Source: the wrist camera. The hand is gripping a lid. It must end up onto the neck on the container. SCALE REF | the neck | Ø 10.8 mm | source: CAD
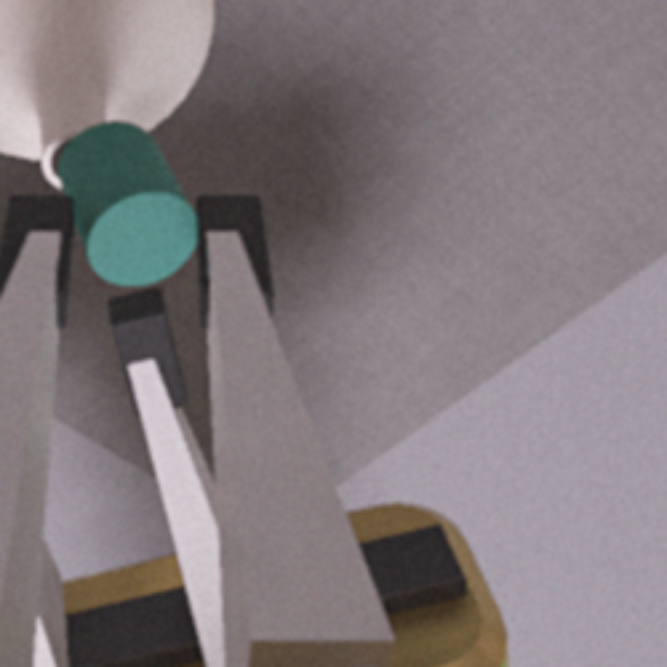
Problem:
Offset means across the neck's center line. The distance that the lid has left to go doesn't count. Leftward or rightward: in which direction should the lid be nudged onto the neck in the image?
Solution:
Leftward

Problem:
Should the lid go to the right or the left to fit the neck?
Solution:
It should go to the left.

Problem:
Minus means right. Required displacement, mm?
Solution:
4.3 mm

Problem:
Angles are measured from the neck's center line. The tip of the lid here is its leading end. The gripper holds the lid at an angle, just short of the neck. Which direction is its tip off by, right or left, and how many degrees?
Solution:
Left, 9 degrees
